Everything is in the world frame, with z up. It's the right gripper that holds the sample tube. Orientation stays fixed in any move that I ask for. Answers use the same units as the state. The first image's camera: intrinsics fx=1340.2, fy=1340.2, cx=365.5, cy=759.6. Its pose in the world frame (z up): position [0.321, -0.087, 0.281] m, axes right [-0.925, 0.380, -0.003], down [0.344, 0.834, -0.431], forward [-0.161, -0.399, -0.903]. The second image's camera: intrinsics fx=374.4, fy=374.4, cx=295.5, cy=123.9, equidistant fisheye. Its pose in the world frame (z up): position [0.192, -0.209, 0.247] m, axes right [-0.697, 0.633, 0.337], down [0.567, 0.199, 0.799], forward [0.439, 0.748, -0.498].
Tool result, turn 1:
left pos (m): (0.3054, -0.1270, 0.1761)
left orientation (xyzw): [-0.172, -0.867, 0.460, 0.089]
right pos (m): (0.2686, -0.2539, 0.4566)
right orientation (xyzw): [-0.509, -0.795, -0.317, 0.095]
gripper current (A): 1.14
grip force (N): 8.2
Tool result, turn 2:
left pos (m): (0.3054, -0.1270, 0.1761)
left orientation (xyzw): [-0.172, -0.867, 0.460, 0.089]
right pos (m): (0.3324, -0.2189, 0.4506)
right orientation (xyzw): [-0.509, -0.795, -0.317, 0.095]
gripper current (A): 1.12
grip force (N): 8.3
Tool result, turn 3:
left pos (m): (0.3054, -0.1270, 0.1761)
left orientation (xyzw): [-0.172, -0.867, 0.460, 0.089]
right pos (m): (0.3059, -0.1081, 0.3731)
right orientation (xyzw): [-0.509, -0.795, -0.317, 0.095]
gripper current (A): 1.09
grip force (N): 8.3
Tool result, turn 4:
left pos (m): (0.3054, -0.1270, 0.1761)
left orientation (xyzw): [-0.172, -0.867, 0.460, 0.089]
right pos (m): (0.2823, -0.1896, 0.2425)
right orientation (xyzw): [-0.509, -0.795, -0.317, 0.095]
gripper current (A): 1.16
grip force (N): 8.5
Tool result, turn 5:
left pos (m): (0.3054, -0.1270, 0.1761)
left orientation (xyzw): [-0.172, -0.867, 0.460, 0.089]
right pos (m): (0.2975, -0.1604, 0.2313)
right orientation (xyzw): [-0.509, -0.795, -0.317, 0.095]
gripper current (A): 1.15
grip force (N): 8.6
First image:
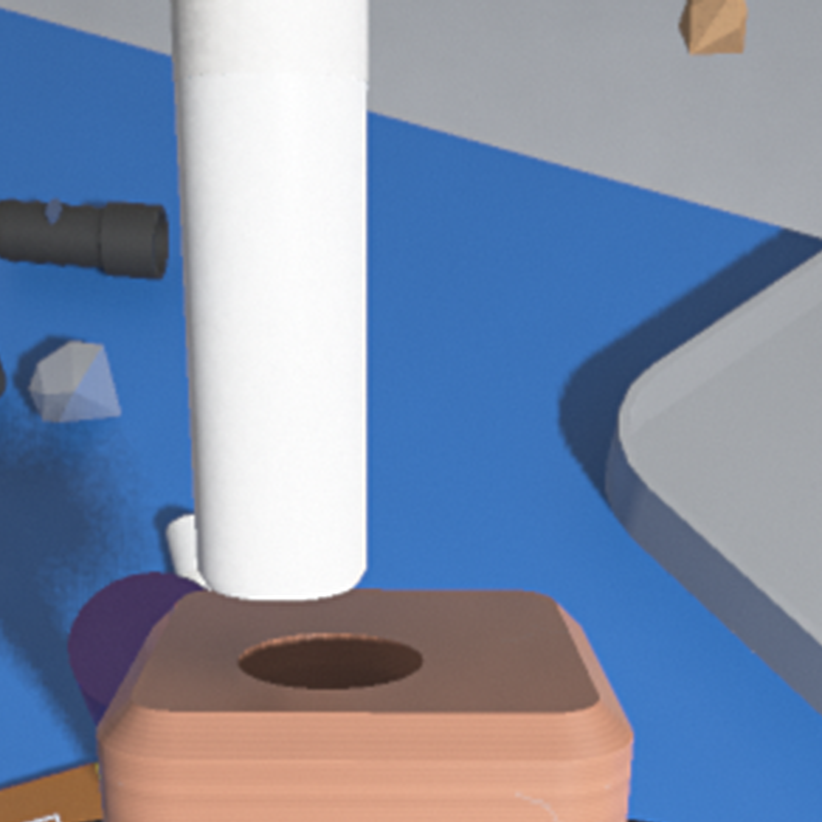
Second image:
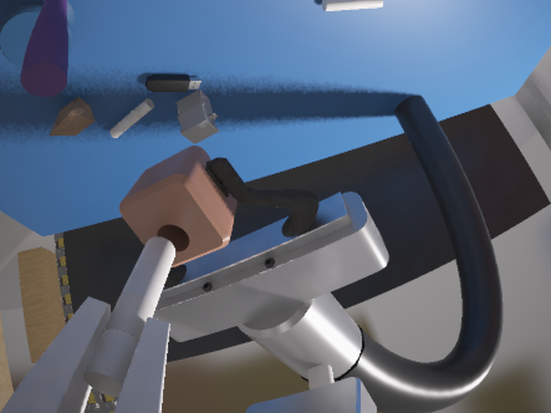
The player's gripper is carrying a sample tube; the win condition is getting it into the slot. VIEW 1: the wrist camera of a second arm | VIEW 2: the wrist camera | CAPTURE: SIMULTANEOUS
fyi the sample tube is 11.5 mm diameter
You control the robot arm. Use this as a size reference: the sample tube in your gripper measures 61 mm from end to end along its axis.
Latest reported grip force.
8.6 N
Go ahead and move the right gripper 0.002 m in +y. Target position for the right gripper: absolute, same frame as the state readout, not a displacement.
(0.2975, -0.1584, 0.2313)
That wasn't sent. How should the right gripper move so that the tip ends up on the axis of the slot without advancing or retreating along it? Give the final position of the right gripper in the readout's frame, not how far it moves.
(0.2947, -0.1585, 0.2319)
